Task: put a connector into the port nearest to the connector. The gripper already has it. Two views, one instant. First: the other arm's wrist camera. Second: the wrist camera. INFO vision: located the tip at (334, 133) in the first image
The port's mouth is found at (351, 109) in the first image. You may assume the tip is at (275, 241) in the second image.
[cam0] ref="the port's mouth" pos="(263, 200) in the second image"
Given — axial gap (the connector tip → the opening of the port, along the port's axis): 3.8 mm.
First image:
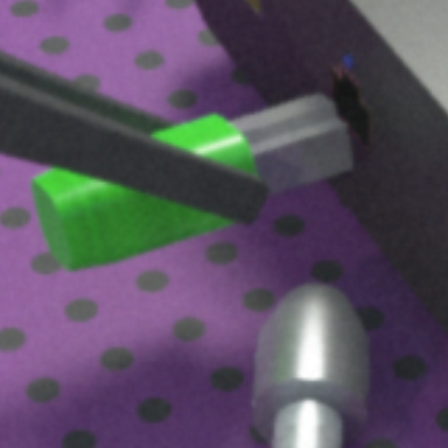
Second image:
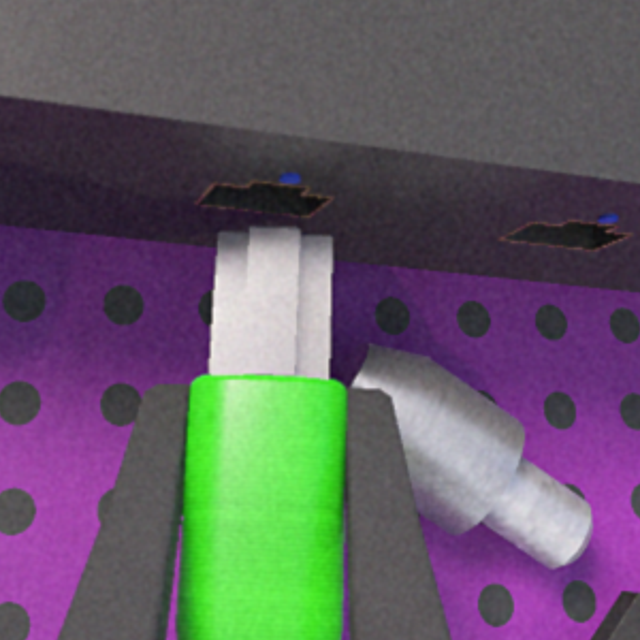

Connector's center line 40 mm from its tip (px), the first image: (72, 218)
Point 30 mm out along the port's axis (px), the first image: (160, 176)
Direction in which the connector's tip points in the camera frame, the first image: [0.89, -0.33, 0.31]
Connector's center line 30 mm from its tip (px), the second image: (262, 545)
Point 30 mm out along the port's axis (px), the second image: (254, 502)
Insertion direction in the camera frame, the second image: [0.02, -0.94, 0.35]
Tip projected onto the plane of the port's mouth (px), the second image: (276, 206)
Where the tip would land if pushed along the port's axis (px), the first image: (358, 125)
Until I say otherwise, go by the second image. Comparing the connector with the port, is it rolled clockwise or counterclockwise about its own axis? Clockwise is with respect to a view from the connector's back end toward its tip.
Counterclockwise
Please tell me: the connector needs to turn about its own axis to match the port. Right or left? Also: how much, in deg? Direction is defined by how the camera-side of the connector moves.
Right, 19°
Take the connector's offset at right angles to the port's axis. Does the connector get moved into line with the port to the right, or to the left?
left
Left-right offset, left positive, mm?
-1.4 mm
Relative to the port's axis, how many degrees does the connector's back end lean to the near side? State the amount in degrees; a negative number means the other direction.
1
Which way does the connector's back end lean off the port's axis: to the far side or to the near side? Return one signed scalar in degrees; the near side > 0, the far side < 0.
1
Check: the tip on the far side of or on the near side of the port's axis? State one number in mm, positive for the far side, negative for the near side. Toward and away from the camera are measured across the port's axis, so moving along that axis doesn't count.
2.0
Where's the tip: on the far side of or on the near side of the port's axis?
Far side
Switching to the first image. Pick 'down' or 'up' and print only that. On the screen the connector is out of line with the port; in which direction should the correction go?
up
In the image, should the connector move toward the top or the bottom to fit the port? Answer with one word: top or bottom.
top
